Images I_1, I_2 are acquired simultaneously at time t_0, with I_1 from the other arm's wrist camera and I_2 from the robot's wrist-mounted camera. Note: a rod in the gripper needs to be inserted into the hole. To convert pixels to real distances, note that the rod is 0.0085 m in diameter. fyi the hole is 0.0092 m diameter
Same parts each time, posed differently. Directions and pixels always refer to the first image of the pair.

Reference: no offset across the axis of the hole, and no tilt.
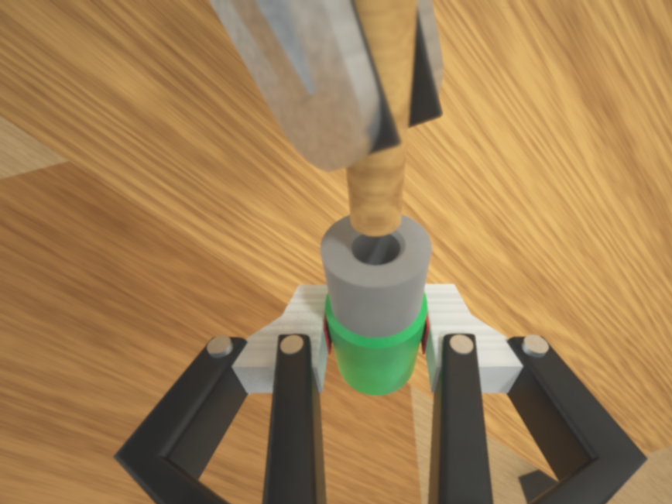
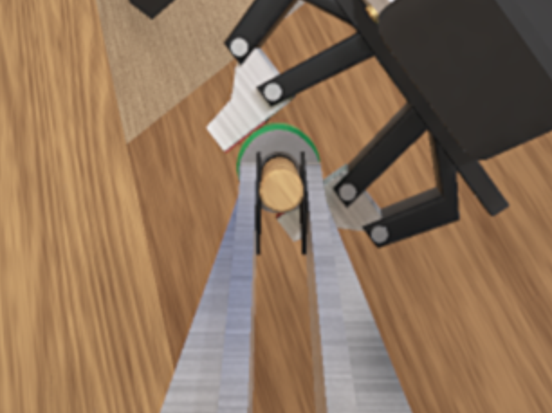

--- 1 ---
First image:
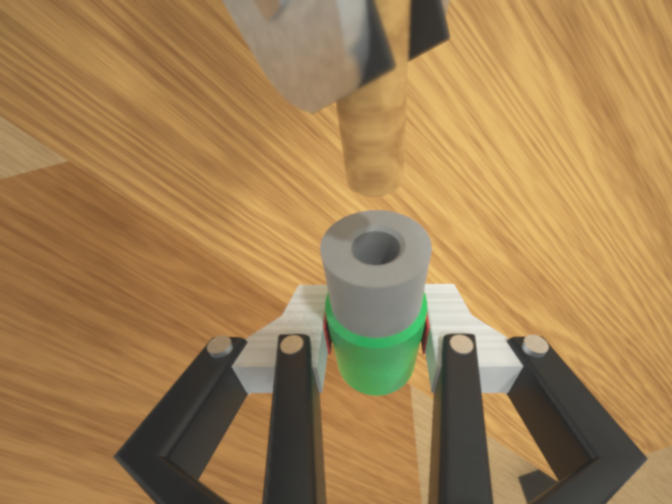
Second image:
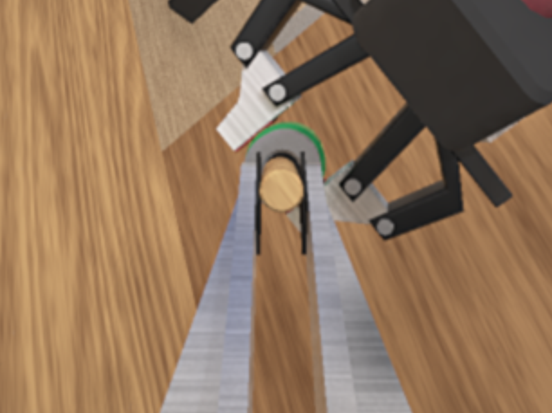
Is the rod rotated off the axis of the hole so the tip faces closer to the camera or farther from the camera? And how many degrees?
Farther, 2.9°
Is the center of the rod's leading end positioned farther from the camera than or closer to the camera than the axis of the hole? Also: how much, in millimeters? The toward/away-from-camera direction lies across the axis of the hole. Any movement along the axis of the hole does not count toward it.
Farther, 0.1 mm
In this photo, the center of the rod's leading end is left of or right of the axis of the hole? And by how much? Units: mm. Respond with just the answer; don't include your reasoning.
0.0 mm

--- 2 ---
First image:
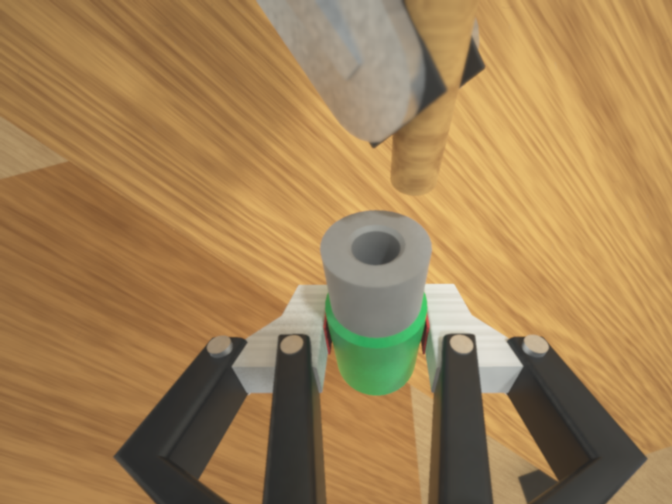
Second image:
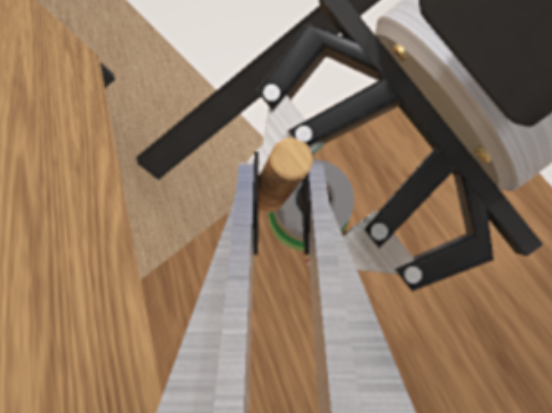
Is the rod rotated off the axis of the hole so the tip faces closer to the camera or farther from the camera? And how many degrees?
Farther, 11.1°
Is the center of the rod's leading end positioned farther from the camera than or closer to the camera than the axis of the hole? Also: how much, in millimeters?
Farther, 9.6 mm
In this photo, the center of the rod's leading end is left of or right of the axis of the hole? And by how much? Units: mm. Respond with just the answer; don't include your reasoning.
Right, 6.2 mm

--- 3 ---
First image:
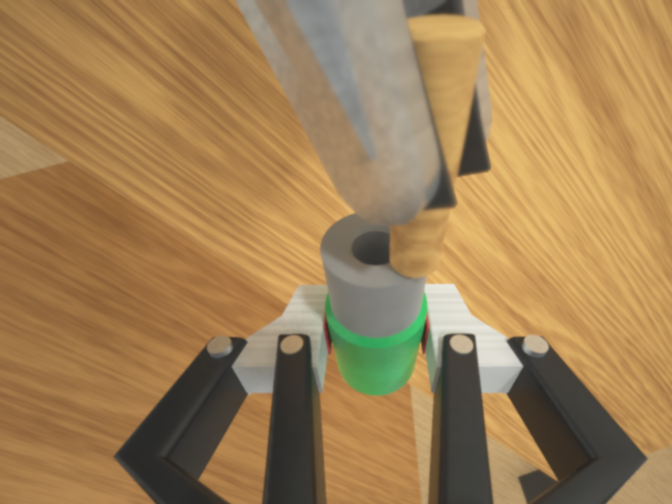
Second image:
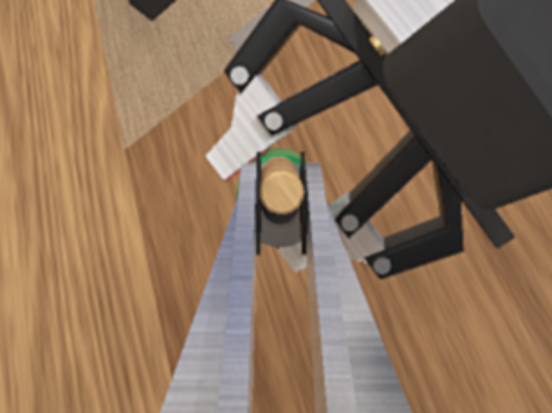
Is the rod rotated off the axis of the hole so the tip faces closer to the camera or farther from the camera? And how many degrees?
Closer, 0.2°
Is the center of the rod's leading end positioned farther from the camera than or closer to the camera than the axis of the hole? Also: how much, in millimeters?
Closer, 4.0 mm
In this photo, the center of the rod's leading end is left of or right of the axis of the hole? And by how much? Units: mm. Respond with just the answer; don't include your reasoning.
Right, 7.0 mm

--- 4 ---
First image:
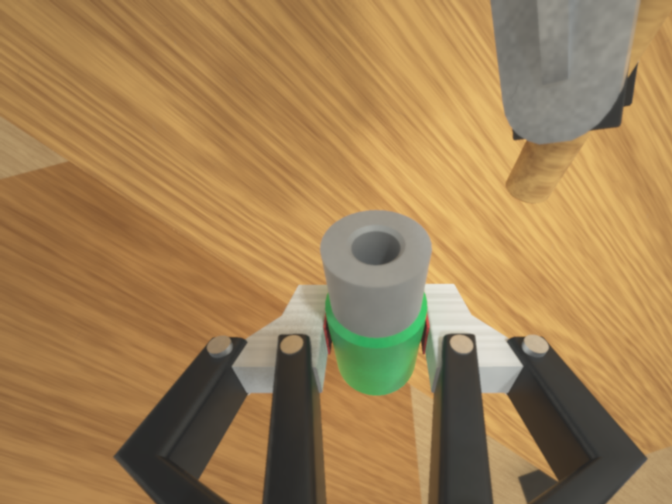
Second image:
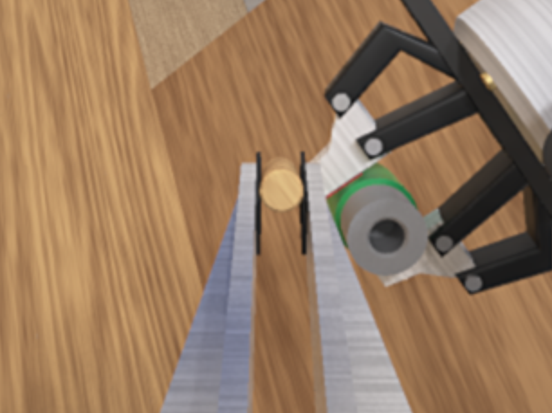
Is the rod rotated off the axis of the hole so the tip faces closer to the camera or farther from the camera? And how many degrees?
Farther, 1.7°
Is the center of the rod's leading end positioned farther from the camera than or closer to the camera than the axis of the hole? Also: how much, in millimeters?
Farther, 20.4 mm
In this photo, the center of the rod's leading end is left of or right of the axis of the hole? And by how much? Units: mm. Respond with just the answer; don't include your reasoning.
Right, 24.9 mm

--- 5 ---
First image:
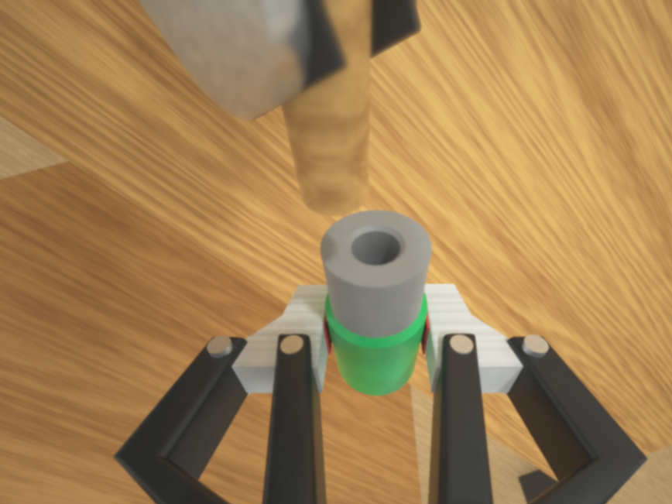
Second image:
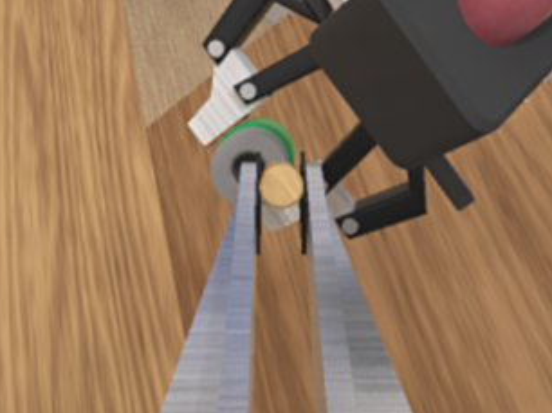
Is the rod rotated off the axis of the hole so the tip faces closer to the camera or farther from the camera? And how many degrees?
Farther, 5.7°
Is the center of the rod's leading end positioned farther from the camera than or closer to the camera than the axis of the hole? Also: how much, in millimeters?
Closer, 6.9 mm
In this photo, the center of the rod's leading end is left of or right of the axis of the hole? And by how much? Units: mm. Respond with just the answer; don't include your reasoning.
Left, 5.7 mm
